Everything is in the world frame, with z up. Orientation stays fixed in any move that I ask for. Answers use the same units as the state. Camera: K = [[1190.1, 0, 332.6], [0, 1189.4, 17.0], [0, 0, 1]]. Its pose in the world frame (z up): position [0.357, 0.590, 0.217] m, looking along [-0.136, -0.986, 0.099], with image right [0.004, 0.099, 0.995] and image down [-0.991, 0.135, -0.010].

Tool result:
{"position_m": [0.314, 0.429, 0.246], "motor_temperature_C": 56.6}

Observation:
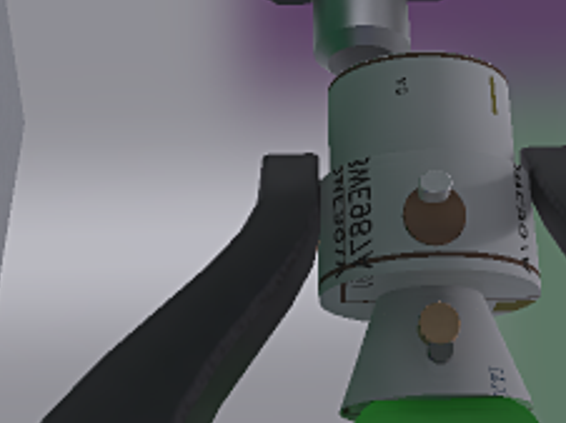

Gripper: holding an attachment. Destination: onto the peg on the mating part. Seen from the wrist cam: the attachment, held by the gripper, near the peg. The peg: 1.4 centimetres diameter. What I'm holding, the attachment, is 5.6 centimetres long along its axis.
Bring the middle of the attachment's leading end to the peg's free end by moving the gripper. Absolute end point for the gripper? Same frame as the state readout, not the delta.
[0.317, 0.427, 0.238]

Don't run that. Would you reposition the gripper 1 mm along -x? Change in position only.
[-0.001, 0.000, 0.000]

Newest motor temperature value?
56.6 C
